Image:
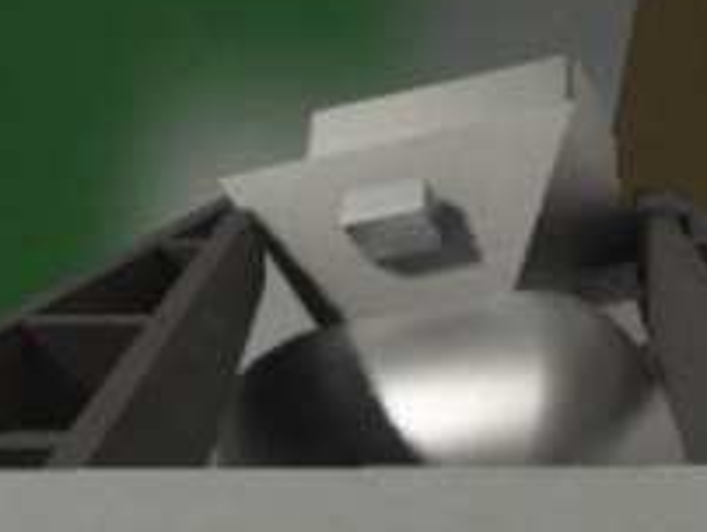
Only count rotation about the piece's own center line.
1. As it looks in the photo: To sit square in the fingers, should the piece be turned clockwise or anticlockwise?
Clockwise

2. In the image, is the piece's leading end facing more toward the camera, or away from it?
Away

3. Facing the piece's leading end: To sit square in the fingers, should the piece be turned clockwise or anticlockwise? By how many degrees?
Anticlockwise, 21°
